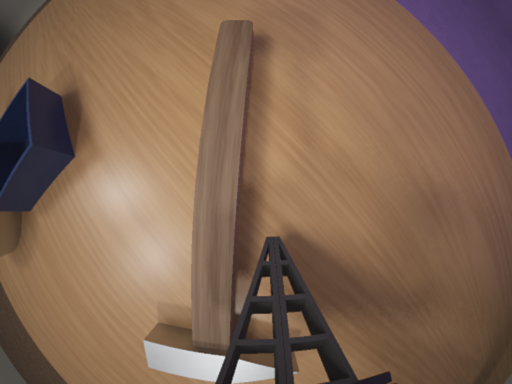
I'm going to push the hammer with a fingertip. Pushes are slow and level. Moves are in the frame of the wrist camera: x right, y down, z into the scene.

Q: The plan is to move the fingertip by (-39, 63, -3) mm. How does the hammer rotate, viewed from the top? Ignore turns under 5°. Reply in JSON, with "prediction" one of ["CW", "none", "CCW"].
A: {"prediction": "CCW"}

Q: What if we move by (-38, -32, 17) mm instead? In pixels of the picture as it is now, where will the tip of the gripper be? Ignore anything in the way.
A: (217, 190)

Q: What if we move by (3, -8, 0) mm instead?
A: (277, 228)
